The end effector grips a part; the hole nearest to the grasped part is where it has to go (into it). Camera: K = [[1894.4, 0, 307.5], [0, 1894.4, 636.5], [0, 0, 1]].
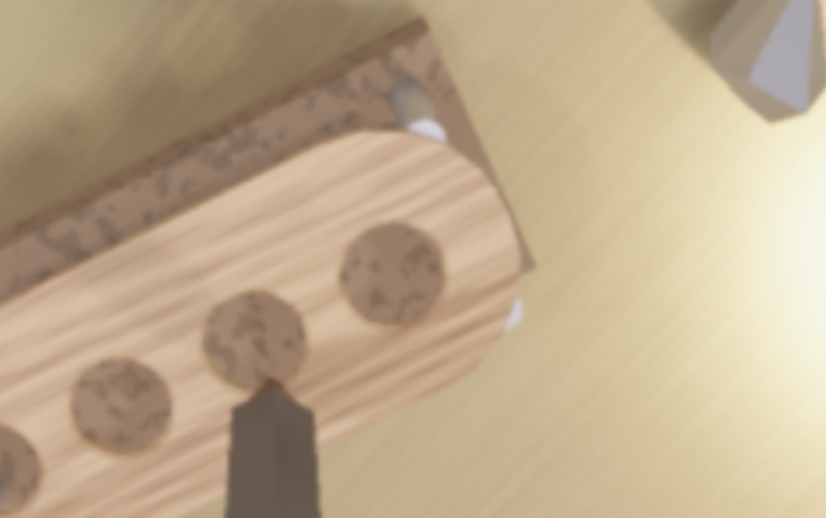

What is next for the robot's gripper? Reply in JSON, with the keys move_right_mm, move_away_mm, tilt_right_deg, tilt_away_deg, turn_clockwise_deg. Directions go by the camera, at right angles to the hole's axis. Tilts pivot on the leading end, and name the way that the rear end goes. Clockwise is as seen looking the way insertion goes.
{"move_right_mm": -2.1, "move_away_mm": -4.7, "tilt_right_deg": 0, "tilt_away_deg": 0, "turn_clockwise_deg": 0}
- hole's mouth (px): x=254, y=343
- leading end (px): x=271, y=381
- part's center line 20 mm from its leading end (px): x=271, y=437
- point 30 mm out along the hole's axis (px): x=252, y=427
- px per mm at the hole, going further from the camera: 8.0
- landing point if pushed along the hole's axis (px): x=271, y=381
